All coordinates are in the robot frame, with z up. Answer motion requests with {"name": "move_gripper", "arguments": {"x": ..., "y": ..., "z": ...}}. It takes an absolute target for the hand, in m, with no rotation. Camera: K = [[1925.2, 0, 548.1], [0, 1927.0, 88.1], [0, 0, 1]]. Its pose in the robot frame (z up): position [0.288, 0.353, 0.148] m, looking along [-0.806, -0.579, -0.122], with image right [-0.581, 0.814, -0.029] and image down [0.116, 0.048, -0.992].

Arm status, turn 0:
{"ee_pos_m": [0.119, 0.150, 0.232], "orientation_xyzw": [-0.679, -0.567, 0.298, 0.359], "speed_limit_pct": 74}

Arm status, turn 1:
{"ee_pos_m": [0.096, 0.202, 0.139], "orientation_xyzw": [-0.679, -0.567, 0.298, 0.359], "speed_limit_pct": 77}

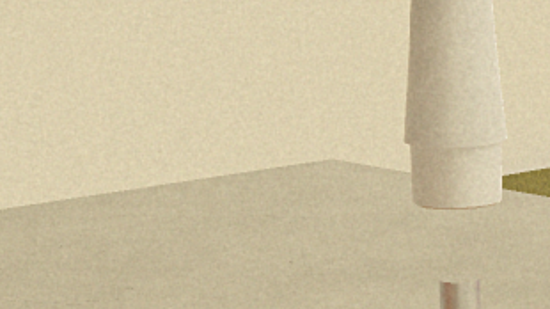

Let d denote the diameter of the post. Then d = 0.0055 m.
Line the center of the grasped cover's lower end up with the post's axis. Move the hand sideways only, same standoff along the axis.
{"name": "move_gripper", "arguments": {"x": 0.095, "y": 0.201, "z": 0.139}}
